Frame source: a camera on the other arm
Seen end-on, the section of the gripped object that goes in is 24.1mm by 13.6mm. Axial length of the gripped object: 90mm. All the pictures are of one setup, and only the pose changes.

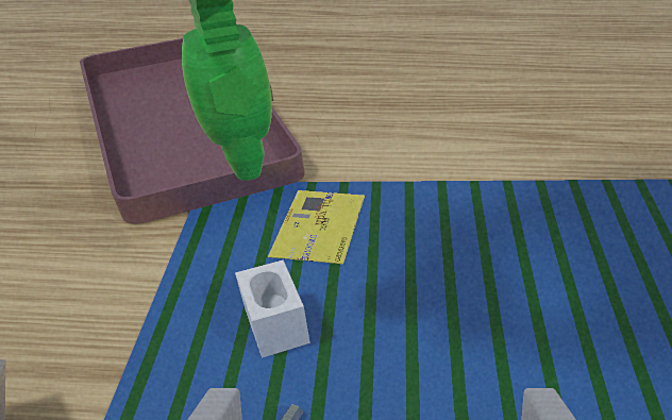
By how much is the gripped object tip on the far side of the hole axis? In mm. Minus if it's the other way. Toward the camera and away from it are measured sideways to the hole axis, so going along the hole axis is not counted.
1.0
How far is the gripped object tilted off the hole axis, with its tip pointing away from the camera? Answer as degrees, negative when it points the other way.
-2
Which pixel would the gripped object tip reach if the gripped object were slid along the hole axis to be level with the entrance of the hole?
[272, 286]

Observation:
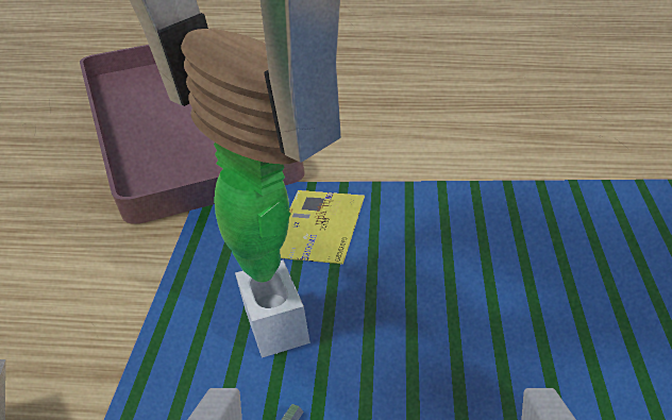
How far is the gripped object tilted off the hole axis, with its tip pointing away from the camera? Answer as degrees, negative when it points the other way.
0
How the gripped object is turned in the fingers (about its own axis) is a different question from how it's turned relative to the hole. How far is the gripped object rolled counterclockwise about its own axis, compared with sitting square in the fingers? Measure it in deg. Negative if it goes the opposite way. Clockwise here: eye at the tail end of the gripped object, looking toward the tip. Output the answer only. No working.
-2
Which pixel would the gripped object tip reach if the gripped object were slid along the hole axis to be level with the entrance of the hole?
[261, 288]

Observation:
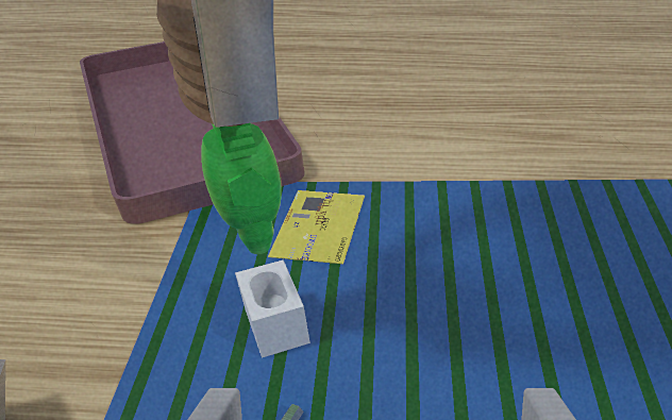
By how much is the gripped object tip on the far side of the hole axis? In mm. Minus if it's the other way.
0.0
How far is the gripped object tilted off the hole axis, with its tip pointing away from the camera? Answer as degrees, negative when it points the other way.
0
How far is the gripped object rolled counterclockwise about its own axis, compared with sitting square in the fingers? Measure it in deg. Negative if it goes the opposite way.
0
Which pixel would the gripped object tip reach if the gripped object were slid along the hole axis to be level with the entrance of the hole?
[268, 288]

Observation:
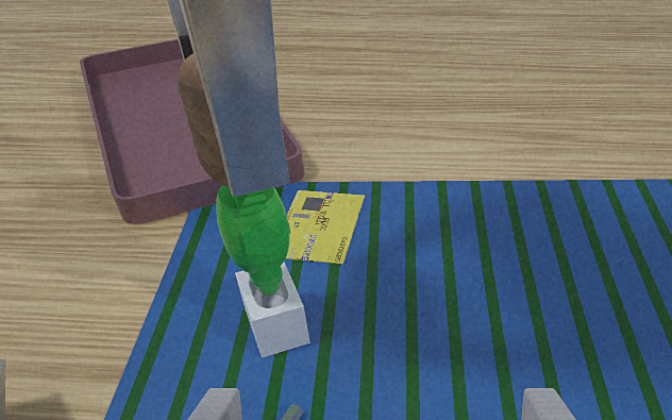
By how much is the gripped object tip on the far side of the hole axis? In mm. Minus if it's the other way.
0.0
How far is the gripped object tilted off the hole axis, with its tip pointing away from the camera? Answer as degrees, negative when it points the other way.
0
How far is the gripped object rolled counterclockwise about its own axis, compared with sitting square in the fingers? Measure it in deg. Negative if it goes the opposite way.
0
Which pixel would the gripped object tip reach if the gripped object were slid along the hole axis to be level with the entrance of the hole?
[268, 288]
